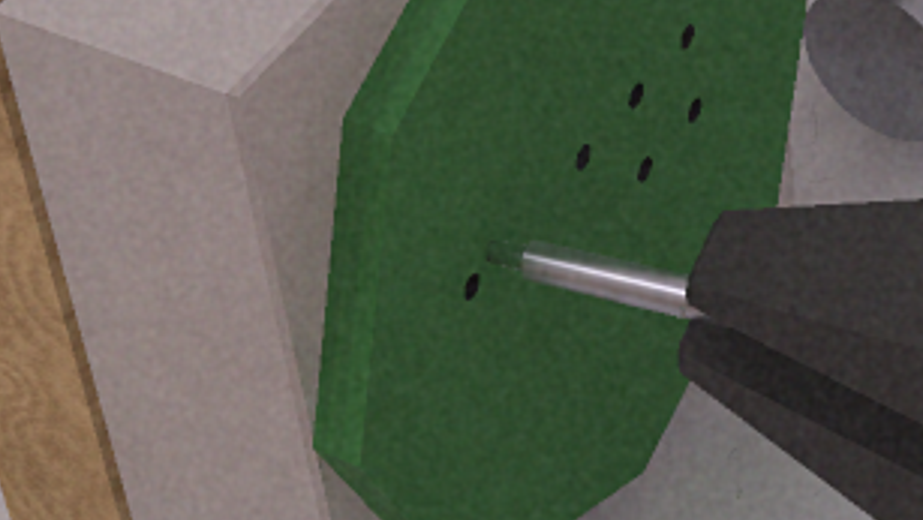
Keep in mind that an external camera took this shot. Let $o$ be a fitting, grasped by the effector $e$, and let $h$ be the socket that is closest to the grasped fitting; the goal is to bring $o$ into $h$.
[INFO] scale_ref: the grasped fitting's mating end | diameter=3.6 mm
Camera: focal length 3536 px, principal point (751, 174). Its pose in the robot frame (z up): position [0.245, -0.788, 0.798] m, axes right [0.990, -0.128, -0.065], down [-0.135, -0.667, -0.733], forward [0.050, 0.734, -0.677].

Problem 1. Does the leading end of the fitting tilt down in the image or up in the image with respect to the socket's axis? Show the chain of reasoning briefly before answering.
Leading end at (489, 250)
20 mm back along its center line: (618, 280)
If it were straight, that would be at (611, 295)
The difference has a component of 16.0 px up in the image
At about 7.31 px/mm, that's 16.0 / 7.31 = 2.2 mm
Its back end leans asin(2.2 / 20) = 6° that way, so its leading end points down in the image
Answer: down

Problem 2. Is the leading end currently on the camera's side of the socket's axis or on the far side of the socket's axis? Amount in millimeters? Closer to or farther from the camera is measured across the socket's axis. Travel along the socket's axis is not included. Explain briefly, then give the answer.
Leading end at (489, 250), socket at (472, 286)
Gap along the axis ≈ 0.4 mm
Pushed straight in, it lands at (487, 249)
Its miss has a component of 1.6 px away from the camera
Scale that way ≈ 3.32 px/mm
Offset = 1.6 / 3.32 = 0.5 mm
Answer: far side, 0.5 mm

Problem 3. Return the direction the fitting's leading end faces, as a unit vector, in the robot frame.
[-0.86, 0.51, -0.04]

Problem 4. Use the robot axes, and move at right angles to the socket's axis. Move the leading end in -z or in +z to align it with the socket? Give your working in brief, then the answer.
Move down in the image ≈ 5.5 mm, along [-0.47, -0.62, -0.63]
Move away from the camera ≈ -0.5 mm, along [0.38, 0.50, -0.78]
z: 5.5 × -0.63 + -0.5 × -0.78 = -3.1 mm
Answer: -z

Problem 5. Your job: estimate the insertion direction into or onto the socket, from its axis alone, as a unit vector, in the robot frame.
[-0.80, 0.60, 0.00]

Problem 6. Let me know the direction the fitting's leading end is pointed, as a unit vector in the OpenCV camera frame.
[-0.91, -0.20, 0.36]

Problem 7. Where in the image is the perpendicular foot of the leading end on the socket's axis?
(474, 287)
